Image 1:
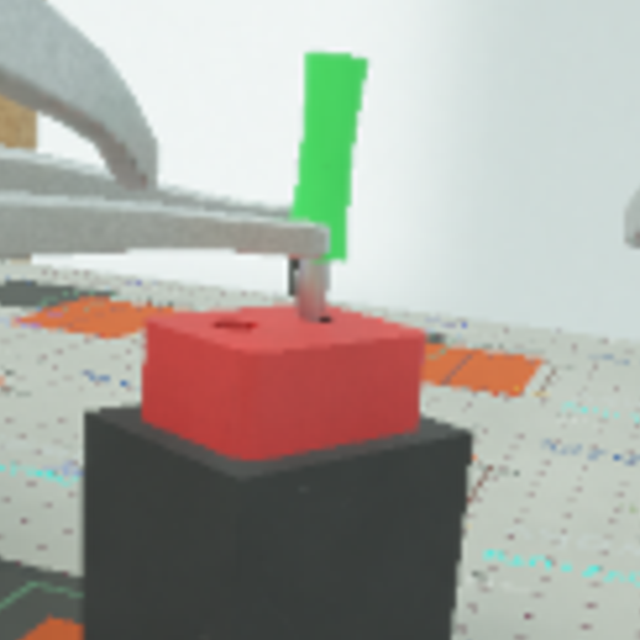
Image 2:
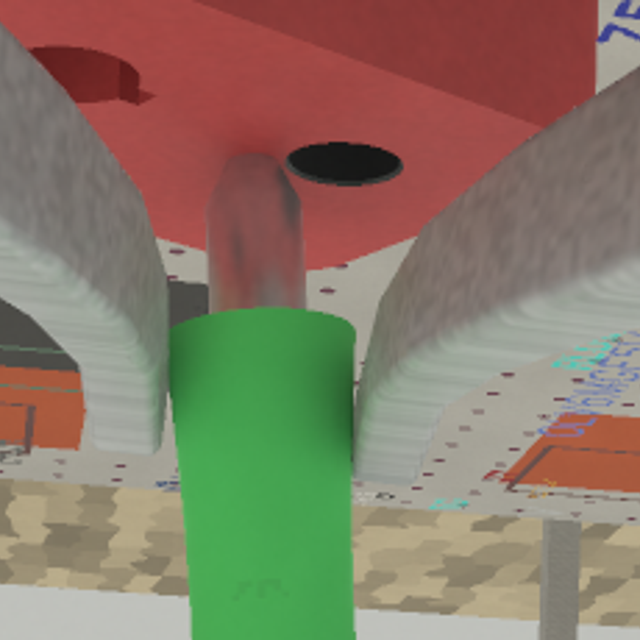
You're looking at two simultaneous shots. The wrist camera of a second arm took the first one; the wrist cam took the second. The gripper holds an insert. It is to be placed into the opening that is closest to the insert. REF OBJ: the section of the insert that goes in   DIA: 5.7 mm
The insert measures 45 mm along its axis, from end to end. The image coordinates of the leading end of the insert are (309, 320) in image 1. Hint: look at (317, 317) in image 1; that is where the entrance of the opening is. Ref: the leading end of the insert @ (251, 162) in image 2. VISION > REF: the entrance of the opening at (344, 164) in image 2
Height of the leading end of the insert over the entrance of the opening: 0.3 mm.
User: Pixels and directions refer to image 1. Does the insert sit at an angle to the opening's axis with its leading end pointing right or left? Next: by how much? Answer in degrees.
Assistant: left, 1°
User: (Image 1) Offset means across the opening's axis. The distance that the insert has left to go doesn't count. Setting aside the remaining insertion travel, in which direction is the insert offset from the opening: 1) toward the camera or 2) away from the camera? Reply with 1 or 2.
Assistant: 1
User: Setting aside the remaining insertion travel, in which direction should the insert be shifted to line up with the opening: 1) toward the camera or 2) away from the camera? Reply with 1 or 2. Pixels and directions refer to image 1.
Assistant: 2
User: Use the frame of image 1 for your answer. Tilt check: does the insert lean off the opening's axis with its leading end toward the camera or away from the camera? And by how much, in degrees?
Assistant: toward, 5°
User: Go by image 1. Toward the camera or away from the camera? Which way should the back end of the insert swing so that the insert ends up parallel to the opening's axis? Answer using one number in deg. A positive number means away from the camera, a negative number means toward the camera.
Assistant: -5
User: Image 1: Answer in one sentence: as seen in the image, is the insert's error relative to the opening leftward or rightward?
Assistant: Its error is leftward.
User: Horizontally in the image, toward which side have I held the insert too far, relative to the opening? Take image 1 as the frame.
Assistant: The left.
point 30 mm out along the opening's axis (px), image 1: (331, 144)
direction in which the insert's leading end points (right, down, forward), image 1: [-0.11, 0.99, 0.12]
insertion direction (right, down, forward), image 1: [-0.09, 0.97, 0.21]
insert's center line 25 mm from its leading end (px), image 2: (270, 586)
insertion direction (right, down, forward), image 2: [0.05, -0.99, 0.13]
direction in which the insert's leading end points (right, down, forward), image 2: [-0.05, -0.99, 0.12]
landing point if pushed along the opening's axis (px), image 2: (251, 157)
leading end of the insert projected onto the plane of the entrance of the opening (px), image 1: (309, 322)
